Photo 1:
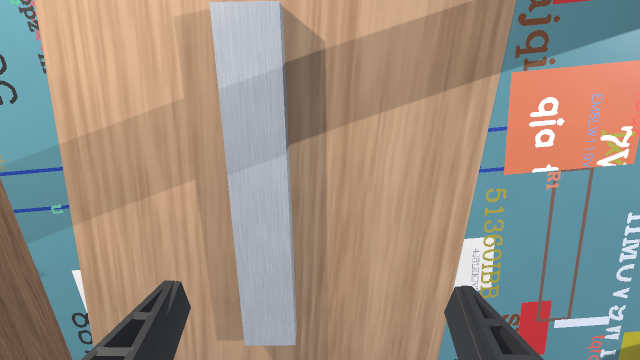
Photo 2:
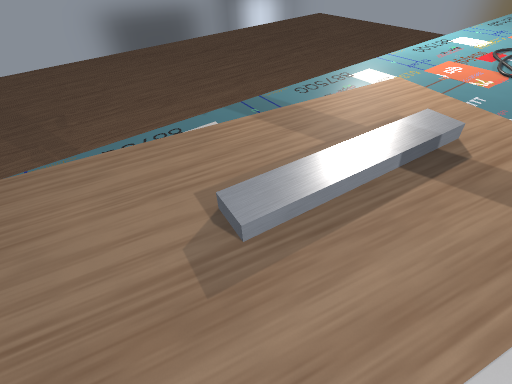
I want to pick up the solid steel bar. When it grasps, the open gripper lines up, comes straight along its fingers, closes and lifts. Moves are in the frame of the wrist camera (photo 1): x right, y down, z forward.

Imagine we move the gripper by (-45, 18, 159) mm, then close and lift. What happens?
It swings in the fingers, since they grip too far from its center of mass.

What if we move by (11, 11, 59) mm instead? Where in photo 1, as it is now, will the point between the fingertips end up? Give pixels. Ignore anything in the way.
(339, 279)

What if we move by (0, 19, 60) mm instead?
(318, 294)

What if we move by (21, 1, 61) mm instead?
(359, 257)
